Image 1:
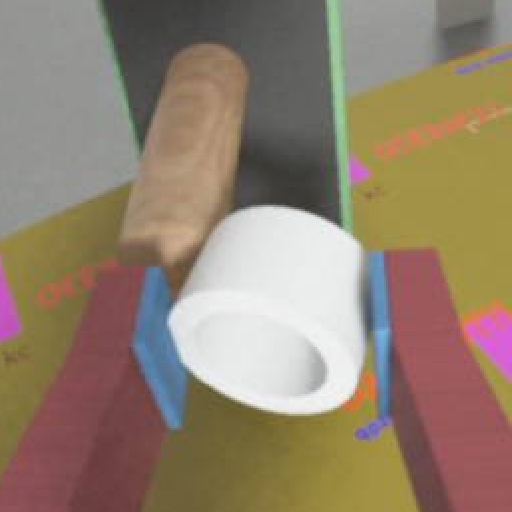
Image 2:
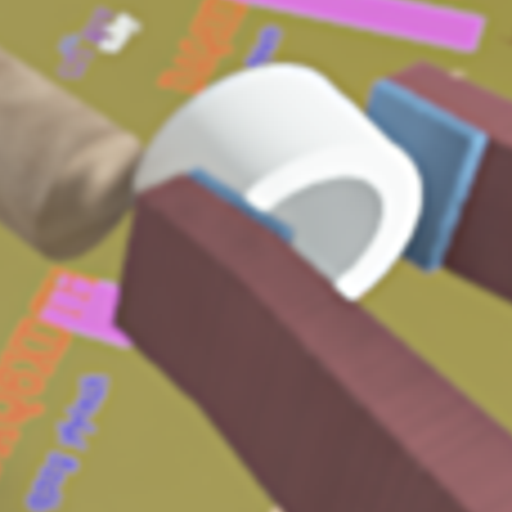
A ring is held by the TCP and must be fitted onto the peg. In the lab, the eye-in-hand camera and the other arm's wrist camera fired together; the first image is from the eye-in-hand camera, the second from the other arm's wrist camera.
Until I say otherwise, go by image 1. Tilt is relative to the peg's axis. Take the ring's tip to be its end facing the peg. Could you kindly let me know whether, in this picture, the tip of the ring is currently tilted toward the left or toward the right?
The tip is tilted toward the right.
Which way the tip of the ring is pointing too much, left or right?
It points too much to the right.
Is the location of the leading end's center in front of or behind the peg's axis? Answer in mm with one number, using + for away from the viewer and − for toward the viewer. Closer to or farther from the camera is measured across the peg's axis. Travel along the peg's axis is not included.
-5.0
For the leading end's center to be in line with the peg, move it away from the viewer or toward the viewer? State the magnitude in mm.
away, 5.0 mm
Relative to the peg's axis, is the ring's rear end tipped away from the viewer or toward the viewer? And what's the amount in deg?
away, 5.1 deg
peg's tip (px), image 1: (169,262)
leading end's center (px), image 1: (293,274)
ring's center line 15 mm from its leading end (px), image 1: (267,338)
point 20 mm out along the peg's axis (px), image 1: (154,346)
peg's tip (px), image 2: (90,199)
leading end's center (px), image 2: (234,163)
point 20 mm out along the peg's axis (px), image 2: (196,275)
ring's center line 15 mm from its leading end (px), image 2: (291,226)
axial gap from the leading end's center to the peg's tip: 4.6 mm
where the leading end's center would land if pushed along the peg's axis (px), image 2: (210,148)
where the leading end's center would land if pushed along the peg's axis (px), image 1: (293,256)
